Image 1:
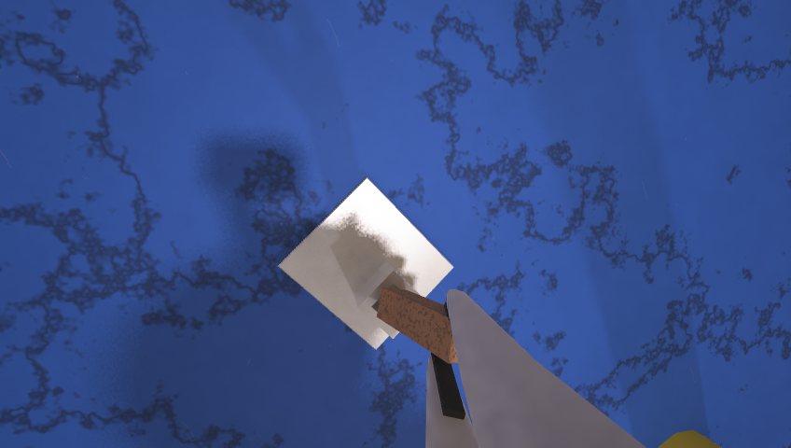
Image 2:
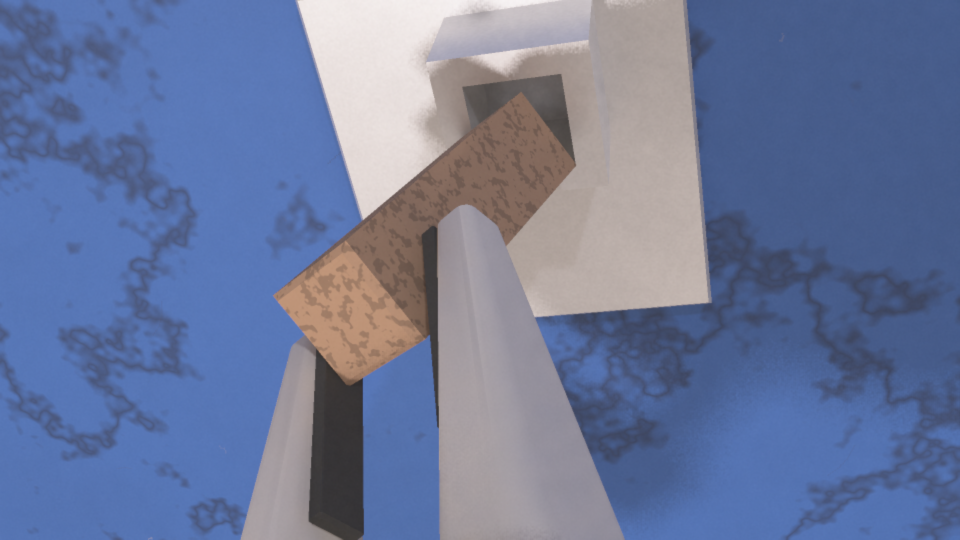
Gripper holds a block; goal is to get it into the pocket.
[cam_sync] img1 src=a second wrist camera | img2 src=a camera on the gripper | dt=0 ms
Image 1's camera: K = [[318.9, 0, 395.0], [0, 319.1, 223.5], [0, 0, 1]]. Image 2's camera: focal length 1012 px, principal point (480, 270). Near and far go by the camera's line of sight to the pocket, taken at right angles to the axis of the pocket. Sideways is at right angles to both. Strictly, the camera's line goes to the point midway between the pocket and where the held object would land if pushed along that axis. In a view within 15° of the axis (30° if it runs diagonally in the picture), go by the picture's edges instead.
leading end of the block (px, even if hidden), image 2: (518, 150)
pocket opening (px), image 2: (519, 125)
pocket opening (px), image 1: (393, 305)
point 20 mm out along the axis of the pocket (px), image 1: (401, 319)
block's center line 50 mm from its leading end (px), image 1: (449, 332)
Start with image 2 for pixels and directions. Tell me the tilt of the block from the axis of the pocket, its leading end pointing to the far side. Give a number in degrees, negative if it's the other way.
3
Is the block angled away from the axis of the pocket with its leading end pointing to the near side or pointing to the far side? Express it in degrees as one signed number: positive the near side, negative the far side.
-3
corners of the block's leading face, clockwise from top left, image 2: (467, 139), (522, 97), (571, 161), (514, 200)
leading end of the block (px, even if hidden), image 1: (390, 302)
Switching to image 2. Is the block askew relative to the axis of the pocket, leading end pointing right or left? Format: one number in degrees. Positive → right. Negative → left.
17
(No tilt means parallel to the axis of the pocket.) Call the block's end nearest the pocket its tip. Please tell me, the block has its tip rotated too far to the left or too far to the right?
Too far to the right.
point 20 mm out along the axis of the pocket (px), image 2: (508, 181)
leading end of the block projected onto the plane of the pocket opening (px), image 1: (389, 300)
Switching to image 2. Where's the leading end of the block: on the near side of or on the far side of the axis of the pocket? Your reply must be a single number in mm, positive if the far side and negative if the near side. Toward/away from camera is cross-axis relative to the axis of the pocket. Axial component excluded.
3
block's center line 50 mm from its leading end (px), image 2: (387, 277)
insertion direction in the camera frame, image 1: [-0.22, -0.12, 0.97]
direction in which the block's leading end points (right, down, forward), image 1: [-0.49, -0.03, 0.87]
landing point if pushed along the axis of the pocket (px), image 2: (520, 142)
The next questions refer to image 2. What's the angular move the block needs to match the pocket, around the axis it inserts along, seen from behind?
32 degrees clockwise
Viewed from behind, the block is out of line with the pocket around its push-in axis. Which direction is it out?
Counterclockwise
